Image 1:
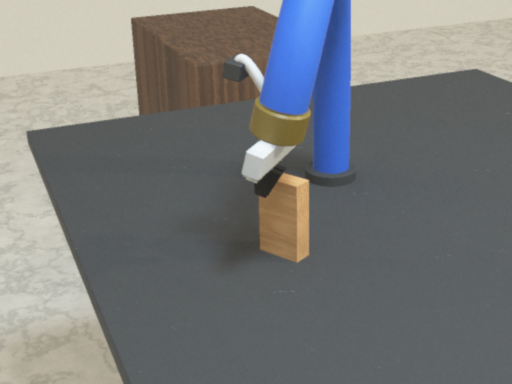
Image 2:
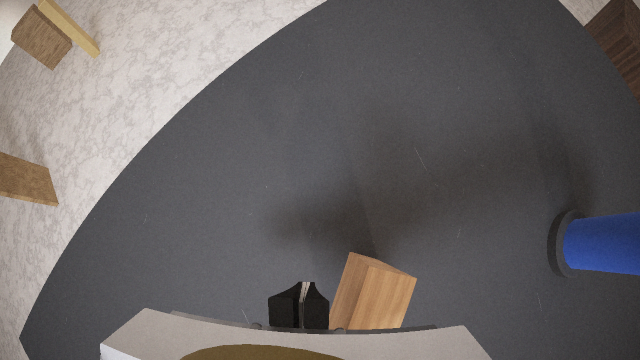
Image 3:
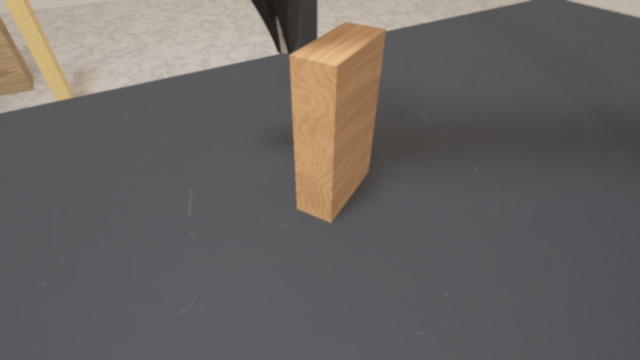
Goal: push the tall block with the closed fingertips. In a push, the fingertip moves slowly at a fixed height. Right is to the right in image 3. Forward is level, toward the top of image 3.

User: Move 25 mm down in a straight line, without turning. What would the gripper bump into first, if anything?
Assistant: Nothing
